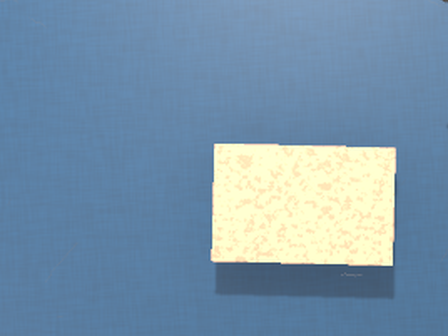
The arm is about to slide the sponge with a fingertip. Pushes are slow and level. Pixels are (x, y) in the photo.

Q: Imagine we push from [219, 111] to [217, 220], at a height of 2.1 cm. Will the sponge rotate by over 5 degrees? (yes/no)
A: yes
